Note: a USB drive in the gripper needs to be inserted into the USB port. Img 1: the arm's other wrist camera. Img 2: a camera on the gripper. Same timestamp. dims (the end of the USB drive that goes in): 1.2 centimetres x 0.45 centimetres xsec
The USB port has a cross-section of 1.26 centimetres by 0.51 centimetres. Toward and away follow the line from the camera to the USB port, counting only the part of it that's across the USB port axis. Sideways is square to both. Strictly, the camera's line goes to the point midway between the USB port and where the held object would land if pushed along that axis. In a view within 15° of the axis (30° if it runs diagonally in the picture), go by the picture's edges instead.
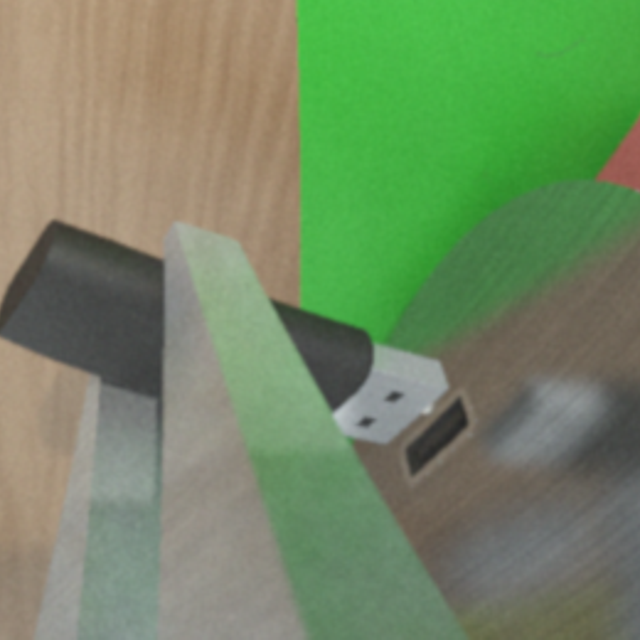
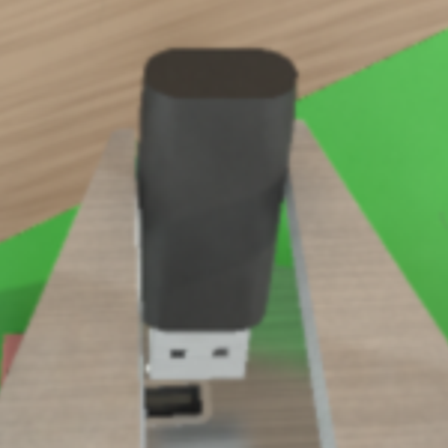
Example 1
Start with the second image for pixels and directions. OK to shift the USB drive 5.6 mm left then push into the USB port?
No. Swing the USB drive's rear end 4.1° left, pivoting on its tip. Then make that move, and push it straight in.
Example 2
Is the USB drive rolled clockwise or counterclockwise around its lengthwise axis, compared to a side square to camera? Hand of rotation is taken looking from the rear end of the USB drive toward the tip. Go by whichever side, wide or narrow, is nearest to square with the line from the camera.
Counterclockwise
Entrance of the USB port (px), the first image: (436, 437)
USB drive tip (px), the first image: (413, 404)
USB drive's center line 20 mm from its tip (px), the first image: (274, 367)
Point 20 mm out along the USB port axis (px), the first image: (301, 412)
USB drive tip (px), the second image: (195, 365)
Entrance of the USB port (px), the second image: (155, 402)
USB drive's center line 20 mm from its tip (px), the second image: (204, 264)
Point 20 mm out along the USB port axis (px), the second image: (147, 306)
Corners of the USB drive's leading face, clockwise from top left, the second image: (149, 351), (240, 350), (243, 379), (149, 380)
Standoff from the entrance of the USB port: 7.8 mm
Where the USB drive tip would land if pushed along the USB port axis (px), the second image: (197, 400)
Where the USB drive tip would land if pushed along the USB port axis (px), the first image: (462, 412)
